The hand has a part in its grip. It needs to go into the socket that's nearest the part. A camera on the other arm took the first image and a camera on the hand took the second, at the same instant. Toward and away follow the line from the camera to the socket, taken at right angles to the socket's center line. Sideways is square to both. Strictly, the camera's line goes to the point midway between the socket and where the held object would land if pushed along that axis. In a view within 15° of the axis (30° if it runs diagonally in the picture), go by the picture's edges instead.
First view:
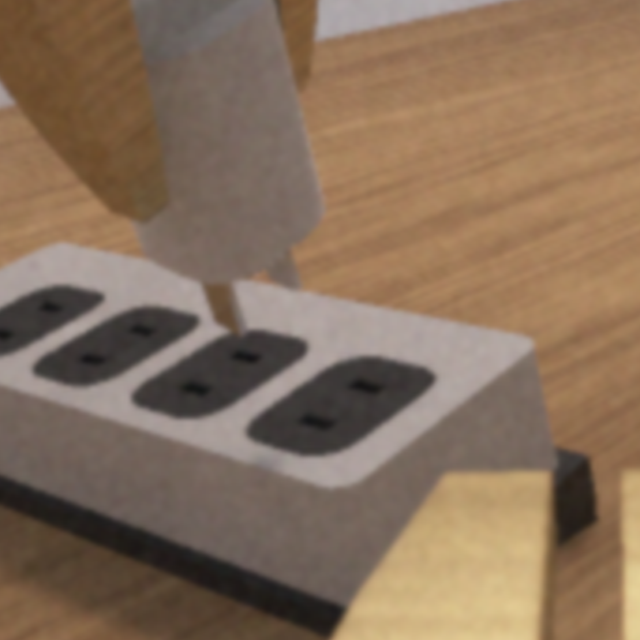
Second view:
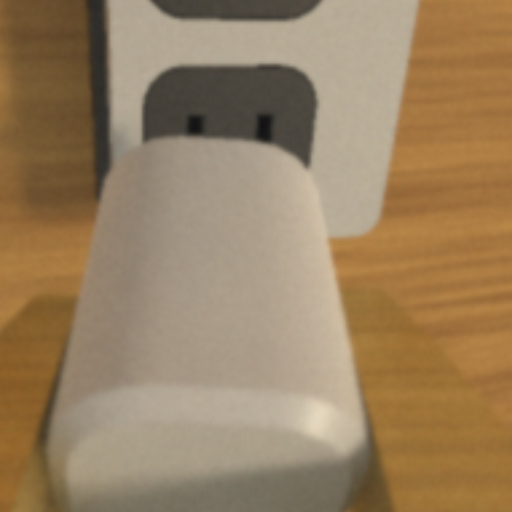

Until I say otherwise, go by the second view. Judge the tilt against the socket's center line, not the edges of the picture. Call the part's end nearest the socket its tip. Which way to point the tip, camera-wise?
Away from the camera.

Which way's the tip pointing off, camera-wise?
Toward the camera.

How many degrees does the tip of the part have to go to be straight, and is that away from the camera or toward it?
6.1°, away from the camera

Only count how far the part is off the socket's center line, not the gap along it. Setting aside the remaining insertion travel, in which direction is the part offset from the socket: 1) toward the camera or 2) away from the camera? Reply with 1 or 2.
1

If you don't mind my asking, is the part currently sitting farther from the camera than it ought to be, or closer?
closer

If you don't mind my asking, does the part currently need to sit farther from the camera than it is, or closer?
farther

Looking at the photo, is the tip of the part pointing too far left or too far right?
It's pointing too far right.

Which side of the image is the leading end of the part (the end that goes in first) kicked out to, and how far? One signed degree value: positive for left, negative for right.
-13.8°

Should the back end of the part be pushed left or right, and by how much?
Right, 13.8°

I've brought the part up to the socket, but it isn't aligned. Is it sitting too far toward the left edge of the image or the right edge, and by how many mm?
The left edge, 4 mm

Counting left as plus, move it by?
-4 mm

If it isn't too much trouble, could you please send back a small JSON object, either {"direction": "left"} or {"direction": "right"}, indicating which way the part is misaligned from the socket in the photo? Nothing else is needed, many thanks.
{"direction": "left"}

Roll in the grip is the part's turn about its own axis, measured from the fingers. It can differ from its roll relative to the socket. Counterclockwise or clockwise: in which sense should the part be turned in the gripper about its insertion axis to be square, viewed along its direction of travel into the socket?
Counterclockwise

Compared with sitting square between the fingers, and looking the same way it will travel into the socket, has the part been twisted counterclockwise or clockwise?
clockwise
